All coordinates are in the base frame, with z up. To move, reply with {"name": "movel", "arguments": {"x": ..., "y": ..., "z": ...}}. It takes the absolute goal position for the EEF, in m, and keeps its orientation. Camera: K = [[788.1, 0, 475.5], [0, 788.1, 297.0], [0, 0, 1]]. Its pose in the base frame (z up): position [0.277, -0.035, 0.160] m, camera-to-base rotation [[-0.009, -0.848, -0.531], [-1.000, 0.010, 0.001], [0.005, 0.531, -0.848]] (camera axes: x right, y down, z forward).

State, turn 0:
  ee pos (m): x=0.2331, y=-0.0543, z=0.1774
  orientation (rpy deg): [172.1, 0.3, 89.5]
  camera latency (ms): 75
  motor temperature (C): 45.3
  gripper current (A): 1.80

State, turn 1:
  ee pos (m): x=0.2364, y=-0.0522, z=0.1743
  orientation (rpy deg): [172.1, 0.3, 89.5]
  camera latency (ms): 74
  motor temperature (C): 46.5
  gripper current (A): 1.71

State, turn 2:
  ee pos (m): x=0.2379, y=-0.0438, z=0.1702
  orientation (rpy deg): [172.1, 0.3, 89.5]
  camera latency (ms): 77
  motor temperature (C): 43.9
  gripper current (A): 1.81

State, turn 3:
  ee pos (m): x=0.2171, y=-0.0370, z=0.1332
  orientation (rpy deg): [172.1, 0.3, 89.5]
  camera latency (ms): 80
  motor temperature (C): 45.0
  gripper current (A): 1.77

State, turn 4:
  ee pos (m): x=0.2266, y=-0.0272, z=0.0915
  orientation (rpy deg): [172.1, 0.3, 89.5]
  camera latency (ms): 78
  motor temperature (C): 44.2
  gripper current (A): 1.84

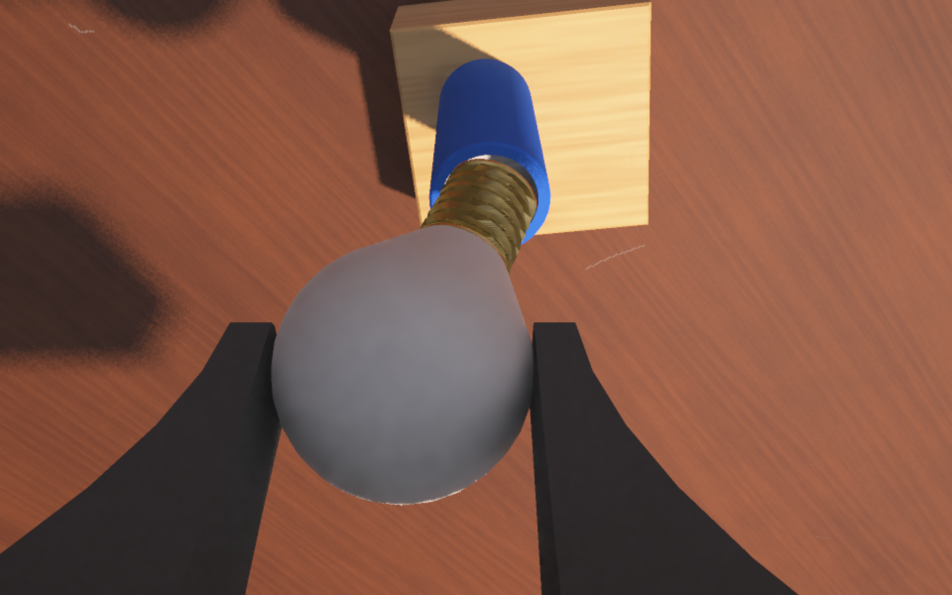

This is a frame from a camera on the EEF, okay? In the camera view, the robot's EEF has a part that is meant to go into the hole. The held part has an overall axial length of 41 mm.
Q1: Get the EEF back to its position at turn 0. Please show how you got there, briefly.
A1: Now at x=0.2266, y=-0.0272, z=0.0915
Move by x=0.0065, y=-0.0271, z=0.0859
x: 0.2266 + 0.0065 = 0.2331
y: -0.0272 - 0.0271 = -0.0543
z: 0.0915 + 0.0859 = 0.1774
Answer: {"name": "movel", "arguments": {"x": 0.2331, "y": -0.0543, "z": 0.1774}}
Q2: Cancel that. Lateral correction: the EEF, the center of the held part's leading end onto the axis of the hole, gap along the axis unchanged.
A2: {"name": "movel", "arguments": {"x": 0.2213, "y": -0.0269, "z": 0.0915}}
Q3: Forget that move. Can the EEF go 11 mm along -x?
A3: {"name": "movel", "arguments": {"x": 0.2156, "y": -0.0272, "z": 0.0915}}
